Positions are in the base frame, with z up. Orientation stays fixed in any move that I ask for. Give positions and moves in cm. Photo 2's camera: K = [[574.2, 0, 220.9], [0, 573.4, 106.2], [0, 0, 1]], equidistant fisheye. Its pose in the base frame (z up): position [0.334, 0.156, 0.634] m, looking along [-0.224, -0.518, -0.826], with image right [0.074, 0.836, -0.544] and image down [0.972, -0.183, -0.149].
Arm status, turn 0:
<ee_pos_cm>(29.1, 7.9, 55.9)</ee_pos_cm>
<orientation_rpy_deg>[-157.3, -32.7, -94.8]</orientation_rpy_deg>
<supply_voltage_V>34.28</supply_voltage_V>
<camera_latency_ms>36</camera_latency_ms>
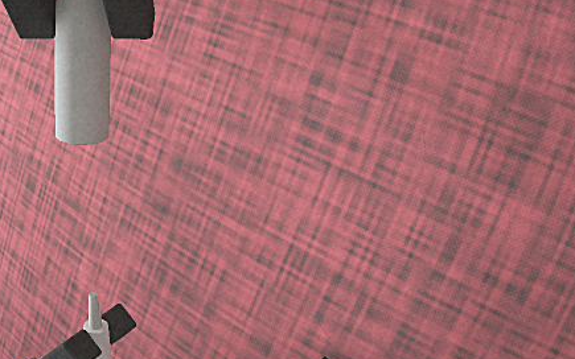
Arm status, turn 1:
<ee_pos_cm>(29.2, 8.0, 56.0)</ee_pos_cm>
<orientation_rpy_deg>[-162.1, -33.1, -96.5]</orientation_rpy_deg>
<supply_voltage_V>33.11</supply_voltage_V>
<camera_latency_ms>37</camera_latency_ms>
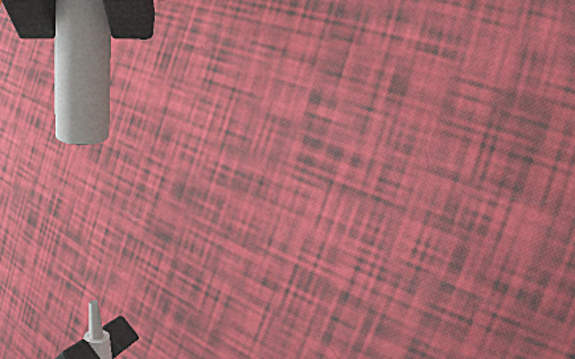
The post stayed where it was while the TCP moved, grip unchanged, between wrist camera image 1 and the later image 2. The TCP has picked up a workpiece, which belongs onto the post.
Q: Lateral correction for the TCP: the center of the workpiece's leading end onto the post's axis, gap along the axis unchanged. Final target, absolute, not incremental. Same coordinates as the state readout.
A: (29.4, 8.3, 56.2)

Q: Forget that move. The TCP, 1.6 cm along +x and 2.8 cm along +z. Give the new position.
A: (30.8, 8.0, 58.8)

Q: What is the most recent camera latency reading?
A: 37 ms
